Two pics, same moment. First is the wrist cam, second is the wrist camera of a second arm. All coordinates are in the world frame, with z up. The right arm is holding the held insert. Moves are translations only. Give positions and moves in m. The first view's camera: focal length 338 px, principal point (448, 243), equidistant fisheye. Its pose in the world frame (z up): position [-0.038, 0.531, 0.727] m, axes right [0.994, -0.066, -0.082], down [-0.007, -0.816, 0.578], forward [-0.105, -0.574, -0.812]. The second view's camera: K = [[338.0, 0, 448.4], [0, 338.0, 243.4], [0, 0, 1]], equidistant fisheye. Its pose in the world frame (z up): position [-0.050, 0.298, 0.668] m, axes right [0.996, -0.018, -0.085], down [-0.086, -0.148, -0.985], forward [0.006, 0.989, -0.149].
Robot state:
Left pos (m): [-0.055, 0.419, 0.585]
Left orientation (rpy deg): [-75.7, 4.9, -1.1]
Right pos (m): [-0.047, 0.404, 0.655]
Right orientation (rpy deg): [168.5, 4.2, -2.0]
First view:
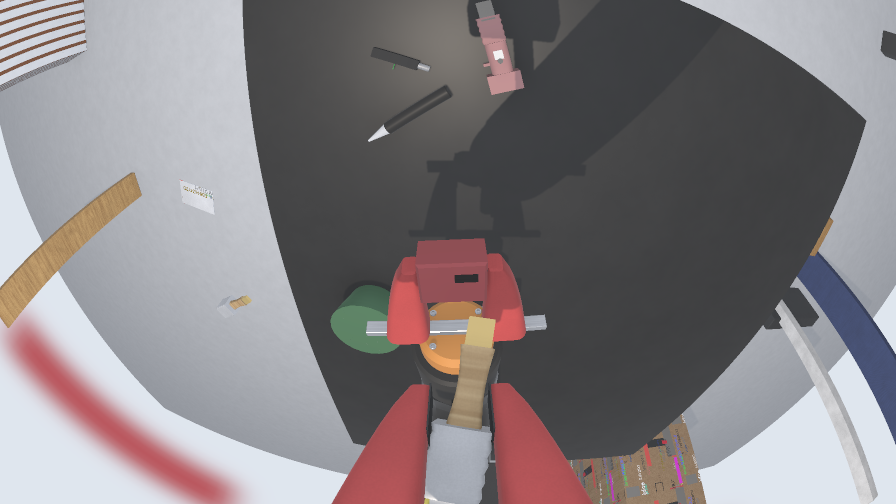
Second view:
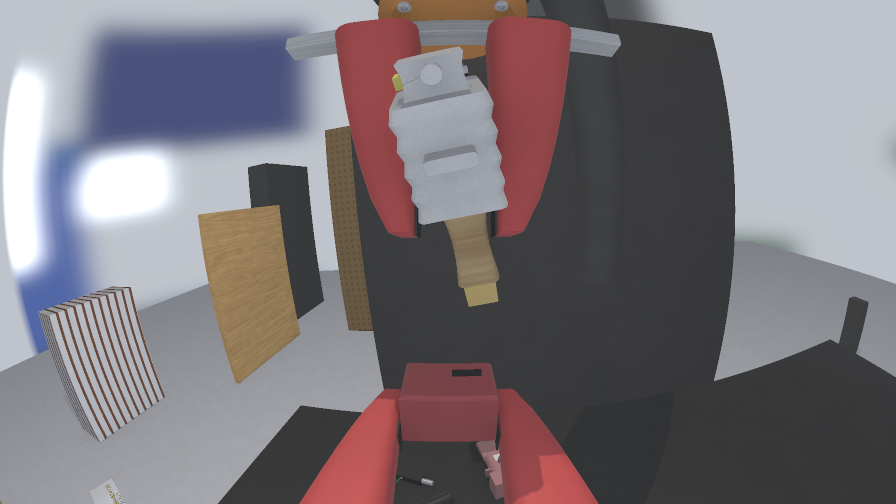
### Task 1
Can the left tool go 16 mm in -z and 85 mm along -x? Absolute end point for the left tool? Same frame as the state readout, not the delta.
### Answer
[-0.140, 0.419, 0.569]

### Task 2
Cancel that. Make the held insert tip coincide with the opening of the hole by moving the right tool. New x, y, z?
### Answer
[-0.055, 0.401, 0.625]
